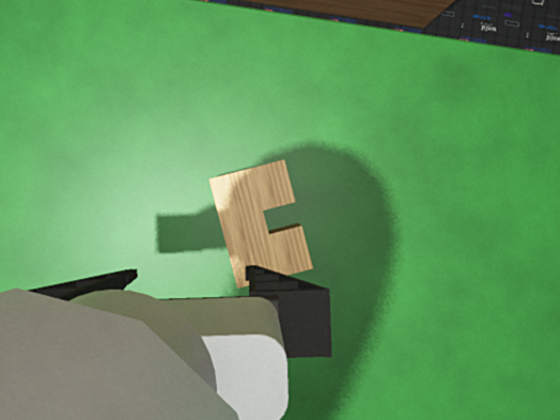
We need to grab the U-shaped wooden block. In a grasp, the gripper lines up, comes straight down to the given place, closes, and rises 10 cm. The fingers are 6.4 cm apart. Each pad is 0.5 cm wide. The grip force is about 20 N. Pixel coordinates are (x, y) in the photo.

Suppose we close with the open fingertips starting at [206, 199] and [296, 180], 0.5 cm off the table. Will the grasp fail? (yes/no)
no
